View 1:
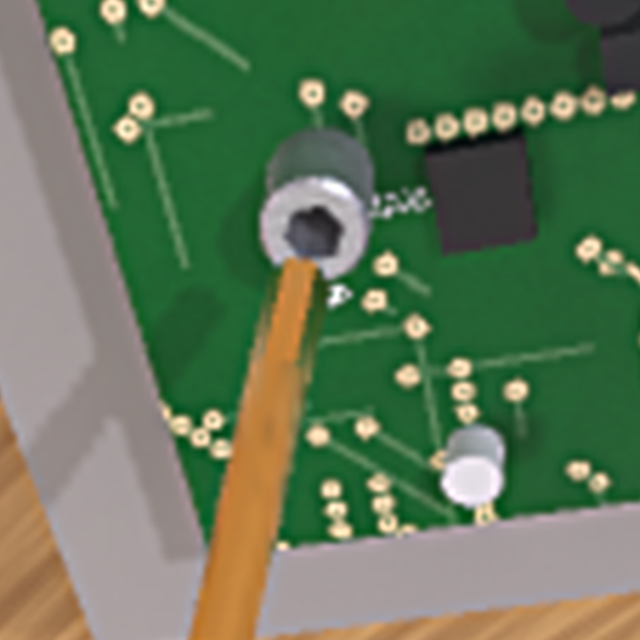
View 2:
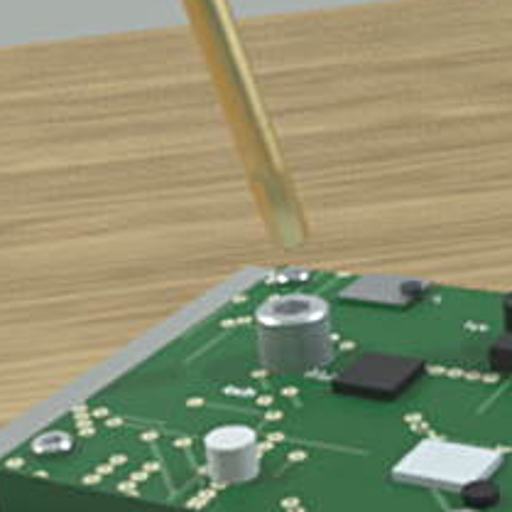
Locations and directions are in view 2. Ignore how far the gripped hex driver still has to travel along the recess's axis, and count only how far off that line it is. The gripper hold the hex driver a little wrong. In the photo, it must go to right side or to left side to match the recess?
Left side
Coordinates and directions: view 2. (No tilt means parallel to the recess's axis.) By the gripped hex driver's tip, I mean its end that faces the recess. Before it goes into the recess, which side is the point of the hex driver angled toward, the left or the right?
It's angled toward the right.
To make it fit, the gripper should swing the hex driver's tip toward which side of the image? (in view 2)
Left
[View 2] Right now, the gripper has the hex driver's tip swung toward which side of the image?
Right
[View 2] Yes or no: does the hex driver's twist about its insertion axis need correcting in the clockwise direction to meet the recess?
No
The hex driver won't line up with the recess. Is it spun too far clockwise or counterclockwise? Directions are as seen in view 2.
It's spun 16.7° too far clockwise.
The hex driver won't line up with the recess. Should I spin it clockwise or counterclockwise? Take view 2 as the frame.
Spin it 16.7° counterclockwise.
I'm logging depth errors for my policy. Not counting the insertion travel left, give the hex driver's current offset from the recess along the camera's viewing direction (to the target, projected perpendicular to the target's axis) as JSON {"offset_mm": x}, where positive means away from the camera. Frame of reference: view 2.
{"offset_mm": 1}
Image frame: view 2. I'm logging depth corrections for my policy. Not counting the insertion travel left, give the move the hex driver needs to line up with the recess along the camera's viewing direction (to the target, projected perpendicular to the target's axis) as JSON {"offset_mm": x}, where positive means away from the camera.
{"offset_mm": -1}
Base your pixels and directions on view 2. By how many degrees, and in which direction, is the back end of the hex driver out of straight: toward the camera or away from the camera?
5.0°, toward the camera
